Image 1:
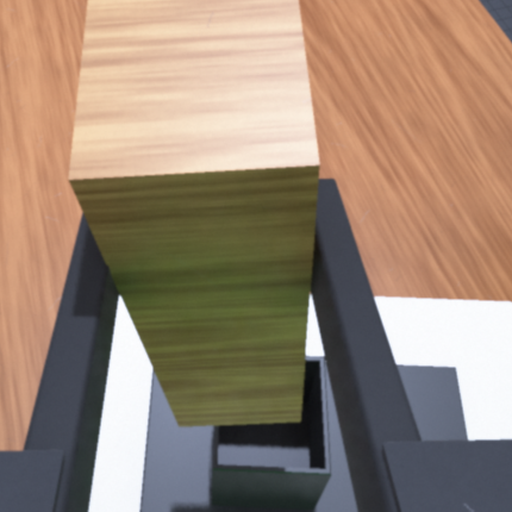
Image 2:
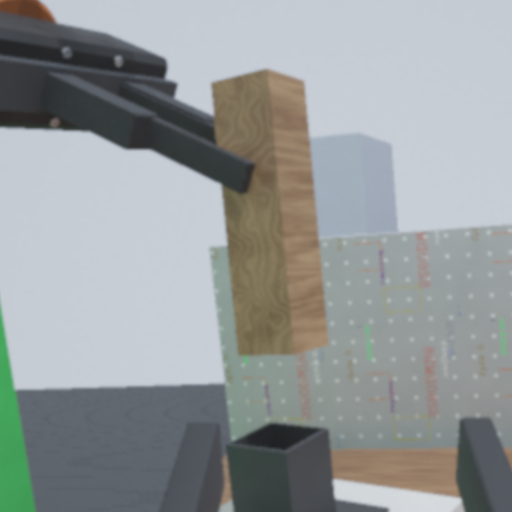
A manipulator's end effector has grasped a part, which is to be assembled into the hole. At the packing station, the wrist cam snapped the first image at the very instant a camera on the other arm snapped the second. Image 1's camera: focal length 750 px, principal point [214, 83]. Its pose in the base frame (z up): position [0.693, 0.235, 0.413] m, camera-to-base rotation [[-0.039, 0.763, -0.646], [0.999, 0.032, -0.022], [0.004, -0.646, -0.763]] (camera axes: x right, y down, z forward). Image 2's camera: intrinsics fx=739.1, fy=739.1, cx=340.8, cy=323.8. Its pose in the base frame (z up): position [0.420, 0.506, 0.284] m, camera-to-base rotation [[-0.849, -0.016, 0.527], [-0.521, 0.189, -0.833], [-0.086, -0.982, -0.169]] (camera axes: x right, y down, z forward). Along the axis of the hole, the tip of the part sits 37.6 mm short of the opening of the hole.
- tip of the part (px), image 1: [237, 362]
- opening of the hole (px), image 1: [271, 410]
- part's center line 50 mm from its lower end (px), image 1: [225, 286]
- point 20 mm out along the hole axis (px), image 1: [275, 387]
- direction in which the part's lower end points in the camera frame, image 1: [0.07, 0.61, 0.79]
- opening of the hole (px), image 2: [277, 435]
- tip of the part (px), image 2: [284, 350]
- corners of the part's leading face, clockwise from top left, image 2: [238, 355], [275, 346], [328, 345], [294, 354]
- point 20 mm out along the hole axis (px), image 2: [273, 393]
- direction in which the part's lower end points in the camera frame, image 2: [0.09, 0.99, 0.08]
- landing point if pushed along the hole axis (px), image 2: [292, 428]
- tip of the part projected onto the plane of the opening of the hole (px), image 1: [233, 407]

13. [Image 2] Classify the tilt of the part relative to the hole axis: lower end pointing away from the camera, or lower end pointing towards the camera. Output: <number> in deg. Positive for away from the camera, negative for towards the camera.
-5

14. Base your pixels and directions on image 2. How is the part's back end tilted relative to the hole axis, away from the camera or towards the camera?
away

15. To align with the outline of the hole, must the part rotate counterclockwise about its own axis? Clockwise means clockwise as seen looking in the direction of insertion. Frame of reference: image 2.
no

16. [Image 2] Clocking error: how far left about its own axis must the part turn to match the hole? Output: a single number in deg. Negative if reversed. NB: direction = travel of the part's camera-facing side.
+4

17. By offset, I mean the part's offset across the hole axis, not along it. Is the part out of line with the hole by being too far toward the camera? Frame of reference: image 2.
No

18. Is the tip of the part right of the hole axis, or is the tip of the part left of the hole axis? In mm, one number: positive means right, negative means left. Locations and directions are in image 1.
-11.1

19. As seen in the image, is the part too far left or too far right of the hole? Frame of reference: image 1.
Too far left
